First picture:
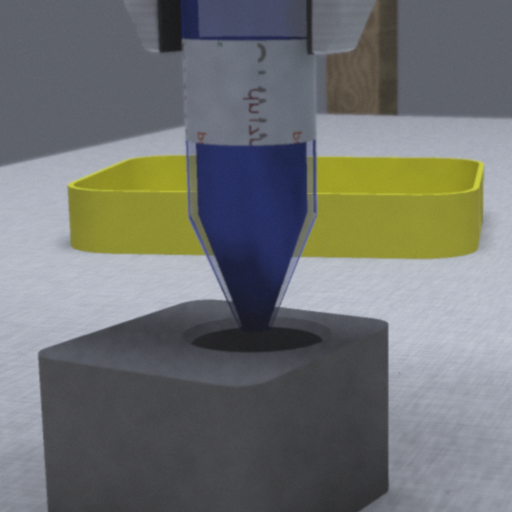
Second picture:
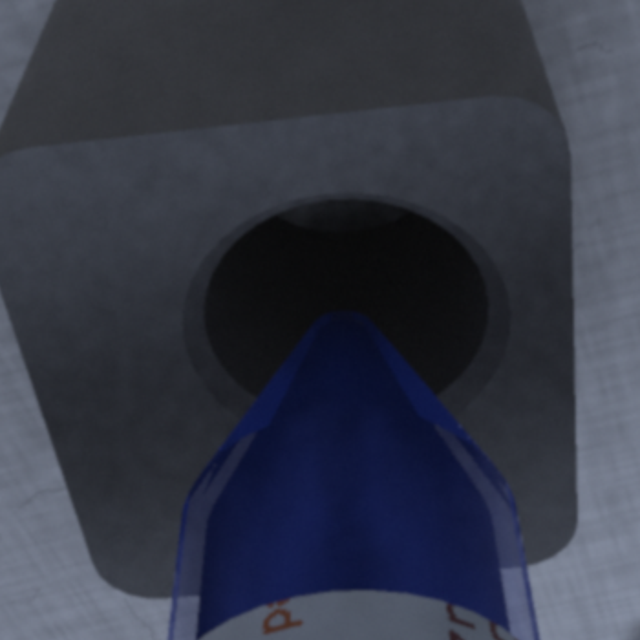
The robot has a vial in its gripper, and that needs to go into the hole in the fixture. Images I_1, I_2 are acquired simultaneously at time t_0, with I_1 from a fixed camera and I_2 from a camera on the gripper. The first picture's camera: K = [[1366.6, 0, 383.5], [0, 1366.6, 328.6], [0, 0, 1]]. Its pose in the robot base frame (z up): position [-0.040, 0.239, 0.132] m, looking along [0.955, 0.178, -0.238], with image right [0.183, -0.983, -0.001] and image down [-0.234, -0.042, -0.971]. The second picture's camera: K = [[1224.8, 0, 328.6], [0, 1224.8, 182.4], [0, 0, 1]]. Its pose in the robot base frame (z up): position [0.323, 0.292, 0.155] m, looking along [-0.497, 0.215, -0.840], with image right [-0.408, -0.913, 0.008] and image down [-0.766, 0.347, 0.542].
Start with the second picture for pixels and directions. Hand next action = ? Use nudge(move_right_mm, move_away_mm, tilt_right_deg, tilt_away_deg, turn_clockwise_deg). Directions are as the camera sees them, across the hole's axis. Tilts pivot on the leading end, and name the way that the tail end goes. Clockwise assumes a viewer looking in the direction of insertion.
nudge(0.4, -0.1, 0, 0, 0)
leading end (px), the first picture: (255, 328)
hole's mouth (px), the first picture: (257, 333)
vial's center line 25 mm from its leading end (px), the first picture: (252, 218)
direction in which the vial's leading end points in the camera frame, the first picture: [0.00, 0.97, 0.24]
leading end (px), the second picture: (343, 337)
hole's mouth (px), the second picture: (346, 329)
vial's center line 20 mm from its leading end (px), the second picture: (347, 485)
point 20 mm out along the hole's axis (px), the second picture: (351, 474)
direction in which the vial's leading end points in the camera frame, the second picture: [-0.01, -0.54, 0.84]
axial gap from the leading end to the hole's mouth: 1.2 mm
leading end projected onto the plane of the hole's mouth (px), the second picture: (342, 330)
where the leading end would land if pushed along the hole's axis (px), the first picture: (255, 333)
